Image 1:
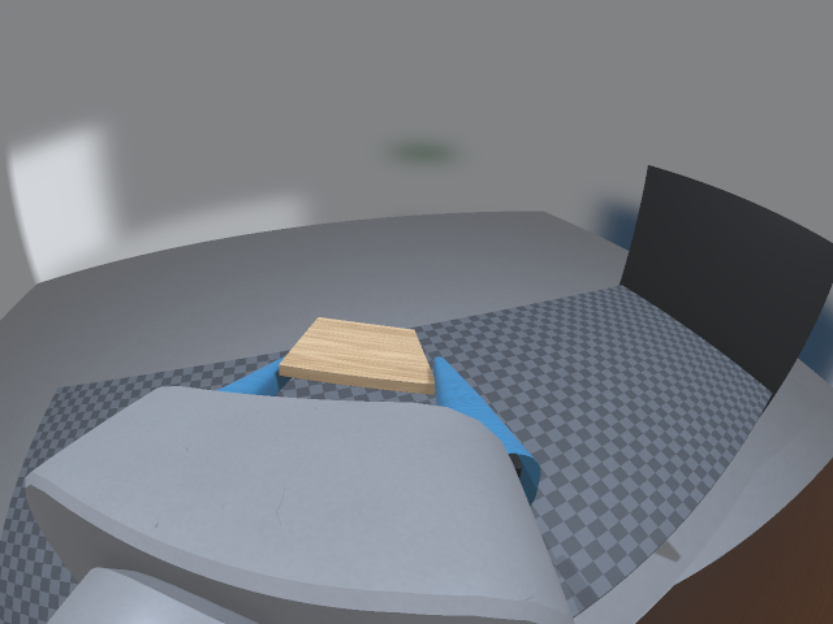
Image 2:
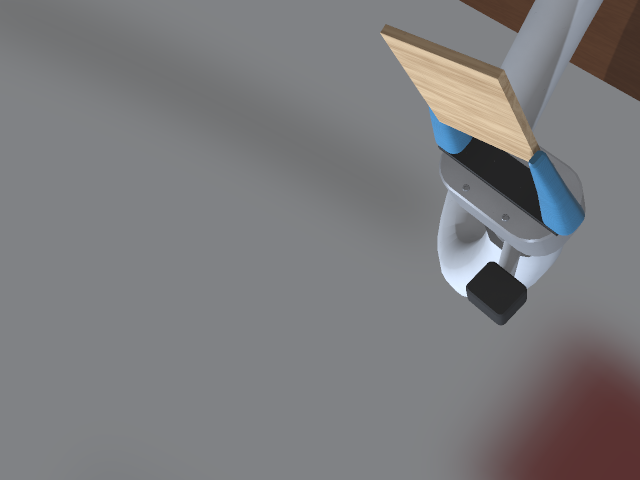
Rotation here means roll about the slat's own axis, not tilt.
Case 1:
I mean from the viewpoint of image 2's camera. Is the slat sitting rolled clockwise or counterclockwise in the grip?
Counterclockwise
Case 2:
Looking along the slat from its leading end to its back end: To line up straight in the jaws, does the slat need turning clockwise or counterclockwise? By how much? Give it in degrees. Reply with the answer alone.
Clockwise, 9°
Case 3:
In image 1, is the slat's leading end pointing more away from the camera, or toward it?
Away
